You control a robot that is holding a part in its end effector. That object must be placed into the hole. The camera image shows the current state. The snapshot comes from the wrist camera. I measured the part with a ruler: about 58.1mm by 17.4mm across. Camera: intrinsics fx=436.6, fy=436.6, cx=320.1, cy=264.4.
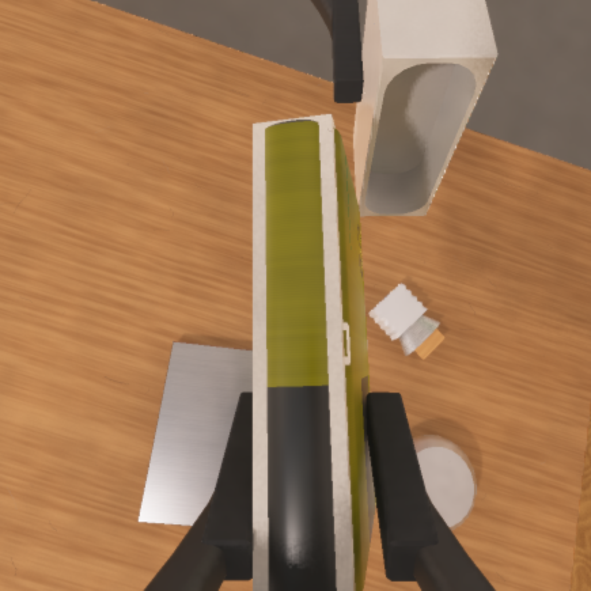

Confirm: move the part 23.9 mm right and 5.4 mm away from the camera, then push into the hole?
Not yet. Swing the part's back end 11° toward the camera, pivoting on its leading end. Turn it 10° clockwise, as seen from its back end. Then make that move, and guide it straight in.

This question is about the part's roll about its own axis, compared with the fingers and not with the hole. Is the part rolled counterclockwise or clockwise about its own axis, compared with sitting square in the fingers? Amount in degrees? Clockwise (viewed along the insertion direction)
Counterclockwise, 10°

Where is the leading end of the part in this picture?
[317, 178]

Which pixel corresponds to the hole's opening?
[409, 156]

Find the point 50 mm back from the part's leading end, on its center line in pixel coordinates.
[324, 384]

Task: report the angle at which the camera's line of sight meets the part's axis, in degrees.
66°

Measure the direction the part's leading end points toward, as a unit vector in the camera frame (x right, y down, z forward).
[-0.04, -0.97, 0.22]

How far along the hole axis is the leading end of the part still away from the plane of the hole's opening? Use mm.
7.9 mm

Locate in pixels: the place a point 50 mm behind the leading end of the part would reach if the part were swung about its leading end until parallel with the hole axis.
[320, 382]

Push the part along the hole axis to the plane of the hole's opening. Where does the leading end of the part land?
[317, 152]

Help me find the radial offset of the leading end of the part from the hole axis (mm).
24.5 mm
